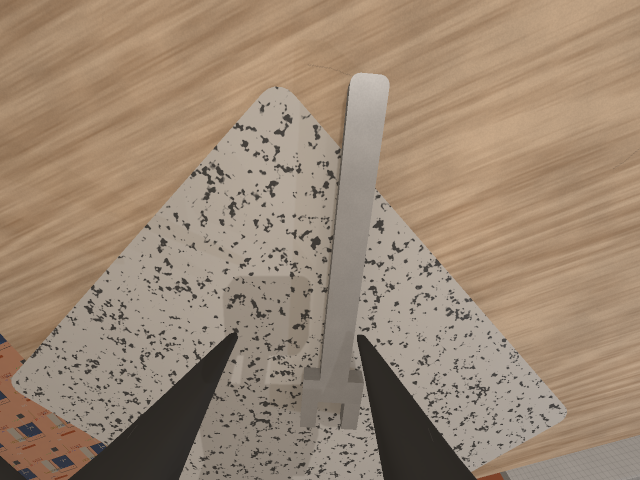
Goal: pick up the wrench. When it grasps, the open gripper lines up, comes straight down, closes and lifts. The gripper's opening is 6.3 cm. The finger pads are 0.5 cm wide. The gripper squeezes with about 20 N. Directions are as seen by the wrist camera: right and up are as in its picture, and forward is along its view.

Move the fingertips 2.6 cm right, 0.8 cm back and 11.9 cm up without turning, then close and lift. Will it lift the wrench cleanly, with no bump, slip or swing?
No

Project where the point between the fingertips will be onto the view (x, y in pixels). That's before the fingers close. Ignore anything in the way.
(348, 104)

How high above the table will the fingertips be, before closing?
0.3 cm

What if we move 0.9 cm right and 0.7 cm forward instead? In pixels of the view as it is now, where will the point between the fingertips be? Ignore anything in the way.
(314, 332)

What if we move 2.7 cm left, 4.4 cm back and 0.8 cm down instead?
(211, 405)

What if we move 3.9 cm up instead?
(297, 263)
